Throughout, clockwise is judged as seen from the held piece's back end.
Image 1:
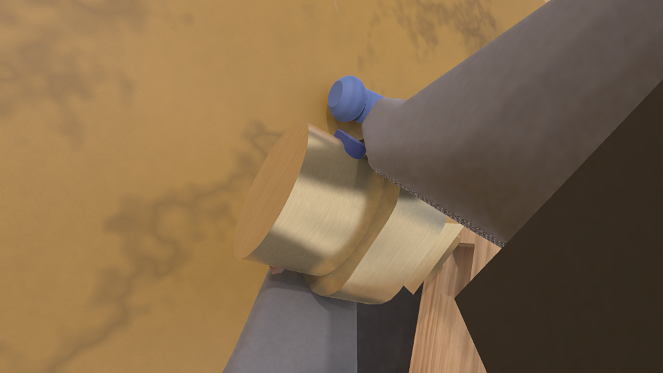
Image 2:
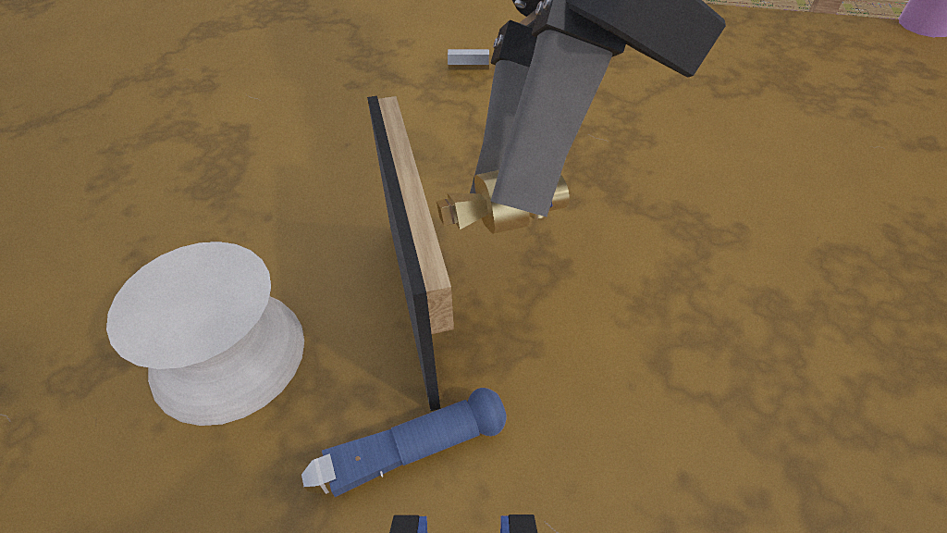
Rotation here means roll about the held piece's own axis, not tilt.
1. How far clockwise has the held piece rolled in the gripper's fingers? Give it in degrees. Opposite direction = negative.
-6
